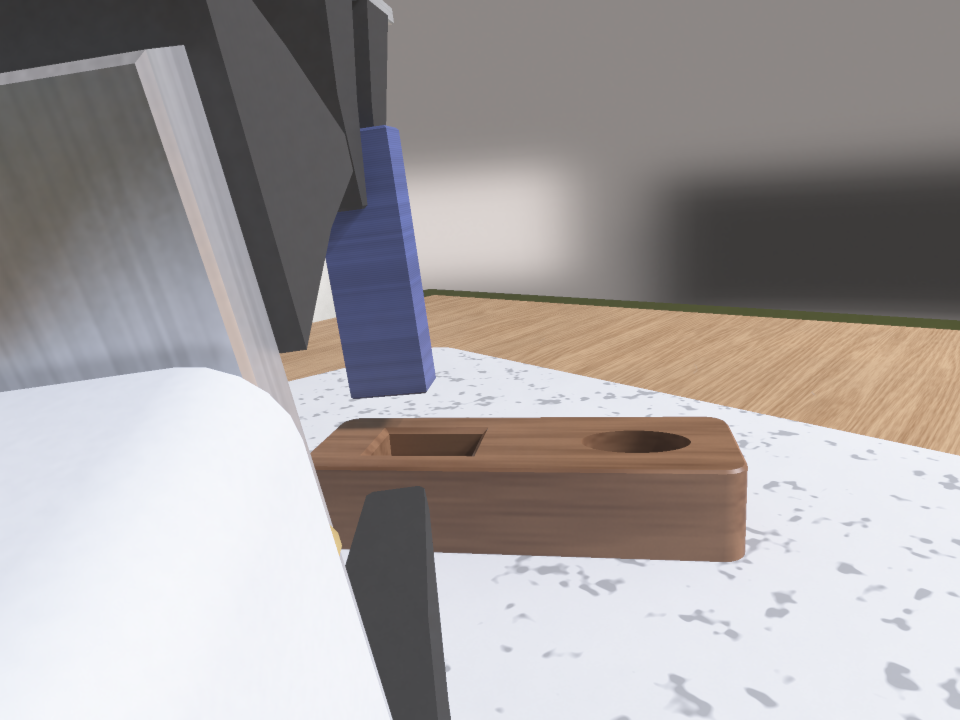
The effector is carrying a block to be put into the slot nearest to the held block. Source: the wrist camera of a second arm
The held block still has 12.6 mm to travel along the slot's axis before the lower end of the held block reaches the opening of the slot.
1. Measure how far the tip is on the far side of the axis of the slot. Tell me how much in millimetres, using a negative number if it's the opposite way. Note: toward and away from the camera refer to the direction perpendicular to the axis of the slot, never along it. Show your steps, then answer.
Tip at (394, 389), slot at (426, 440)
Gap along the axis ≈ 12.6 mm
Pushed straight in, it lands at (398, 424)
Its miss has a component of 19.6 px away from the camera
Scale that way ≈ 0.98 px/mm
Offset = 19.6 / 0.98 = 20.0 mm
=> 20.0
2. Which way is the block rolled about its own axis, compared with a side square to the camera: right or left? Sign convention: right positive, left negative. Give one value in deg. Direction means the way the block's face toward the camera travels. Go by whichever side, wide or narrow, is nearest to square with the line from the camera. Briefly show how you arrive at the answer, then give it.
Across its tip, its midline runs from (360, 392) to (429, 387)
Square to the camera, that would run from (358, 396) to (430, 383)
So it's rolled about 17° left
=> -17
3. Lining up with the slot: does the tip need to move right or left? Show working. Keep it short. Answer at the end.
Tip at (394, 389), slot at (426, 440)
Gap along the axis ≈ 12.6 mm
Pushed straight in, it lands at (398, 424)
Its miss has a component of 26.8 px left
Scale that way ≈ 2.95 px/mm
Offset = 26.8 / 2.95 = 9.1 mm
=> Right
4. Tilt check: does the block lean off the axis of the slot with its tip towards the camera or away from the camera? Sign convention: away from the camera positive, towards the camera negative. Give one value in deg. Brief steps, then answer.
If it were straight, the block would be seen about 74° from end-on
It's seen about 74° from end-on
Its rear end leans 74 - 74 = 0°
=> 0
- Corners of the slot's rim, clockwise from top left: (388, 429), (482, 429), (469, 454), (367, 453)
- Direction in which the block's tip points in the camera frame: [0.13, 0.96, 0.25]
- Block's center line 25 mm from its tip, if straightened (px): (387, 319)
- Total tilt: 4 degrees
